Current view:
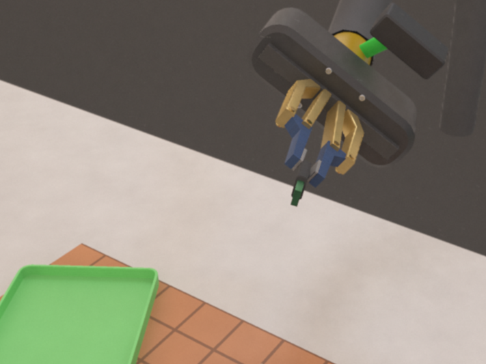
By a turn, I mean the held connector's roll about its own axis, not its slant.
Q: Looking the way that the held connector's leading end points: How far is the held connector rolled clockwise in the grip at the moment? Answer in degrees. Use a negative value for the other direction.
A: 23
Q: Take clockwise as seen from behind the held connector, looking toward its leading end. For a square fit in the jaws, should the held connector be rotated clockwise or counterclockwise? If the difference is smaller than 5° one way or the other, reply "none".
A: Counterclockwise
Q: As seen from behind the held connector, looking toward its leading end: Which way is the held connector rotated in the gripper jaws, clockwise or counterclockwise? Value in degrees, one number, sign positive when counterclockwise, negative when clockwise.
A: -23
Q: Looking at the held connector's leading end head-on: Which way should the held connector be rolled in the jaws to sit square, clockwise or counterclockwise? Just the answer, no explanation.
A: Clockwise
